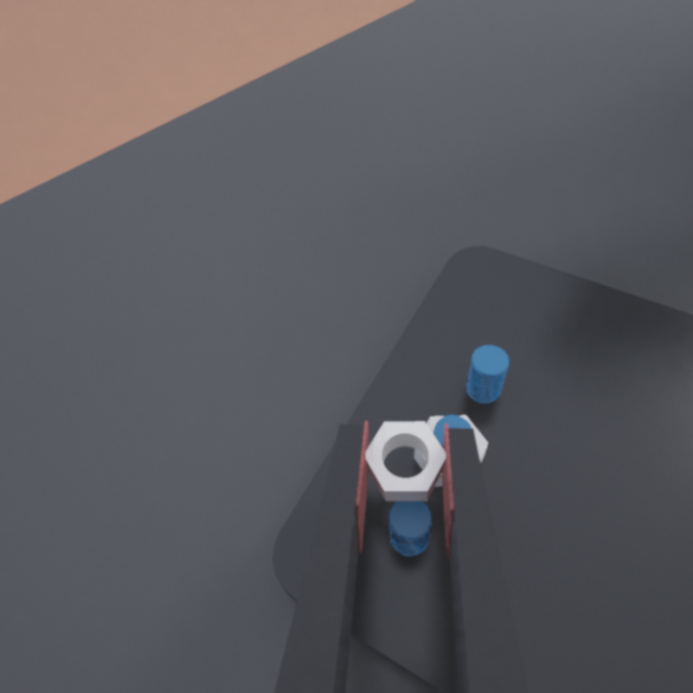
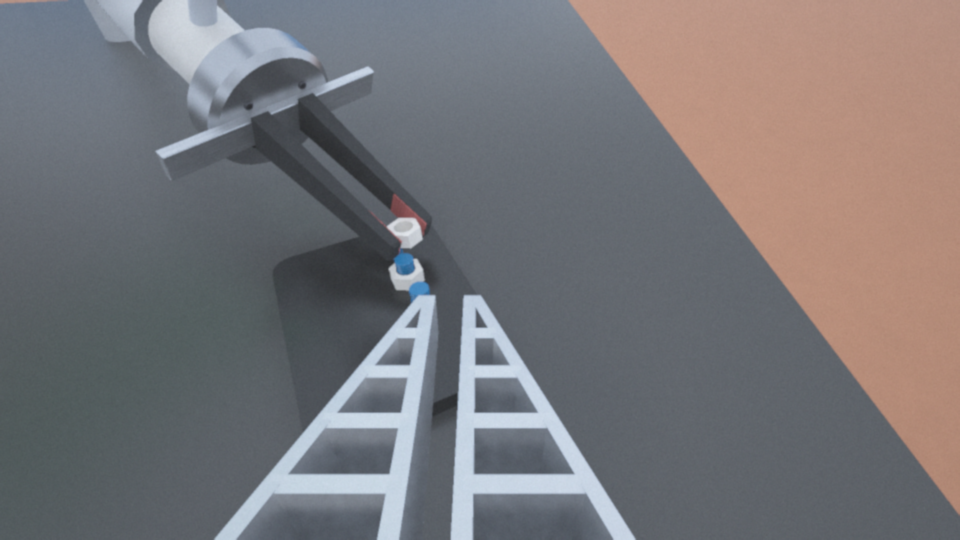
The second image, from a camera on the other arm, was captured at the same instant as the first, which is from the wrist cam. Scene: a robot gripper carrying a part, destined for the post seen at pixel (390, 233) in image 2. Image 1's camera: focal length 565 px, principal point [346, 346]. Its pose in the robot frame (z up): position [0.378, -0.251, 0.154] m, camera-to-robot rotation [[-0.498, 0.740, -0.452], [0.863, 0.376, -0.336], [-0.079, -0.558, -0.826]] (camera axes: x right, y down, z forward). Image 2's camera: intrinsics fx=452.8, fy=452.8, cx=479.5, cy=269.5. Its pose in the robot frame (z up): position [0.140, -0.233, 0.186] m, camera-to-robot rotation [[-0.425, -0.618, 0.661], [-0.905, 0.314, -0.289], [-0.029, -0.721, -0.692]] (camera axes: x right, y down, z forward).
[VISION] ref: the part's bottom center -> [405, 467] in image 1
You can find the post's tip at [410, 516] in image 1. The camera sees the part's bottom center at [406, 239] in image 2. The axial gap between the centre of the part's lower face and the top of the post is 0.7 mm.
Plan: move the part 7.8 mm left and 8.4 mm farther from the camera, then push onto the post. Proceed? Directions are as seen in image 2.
Not yet. Tilt the part's rear end 3 degrees closer to the camera, pivoting on its bottom. Then make that move, and guide it straight on.
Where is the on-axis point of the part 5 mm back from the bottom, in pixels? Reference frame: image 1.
[405, 460]
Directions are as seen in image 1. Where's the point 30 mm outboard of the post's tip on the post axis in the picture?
[412, 465]
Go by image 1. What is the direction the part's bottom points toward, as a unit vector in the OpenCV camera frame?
[0.10, 0.50, 0.86]
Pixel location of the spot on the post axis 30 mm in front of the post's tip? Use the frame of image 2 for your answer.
[380, 188]
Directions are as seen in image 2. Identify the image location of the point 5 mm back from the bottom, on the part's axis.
[404, 231]
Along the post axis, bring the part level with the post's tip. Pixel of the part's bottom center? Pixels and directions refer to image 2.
[406, 240]
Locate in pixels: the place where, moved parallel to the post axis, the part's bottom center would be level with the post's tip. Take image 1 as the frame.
[405, 468]
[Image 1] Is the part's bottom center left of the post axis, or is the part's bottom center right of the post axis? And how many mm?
left, 1.5 mm
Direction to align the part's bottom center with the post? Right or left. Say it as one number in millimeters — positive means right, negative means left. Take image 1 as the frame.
1.5
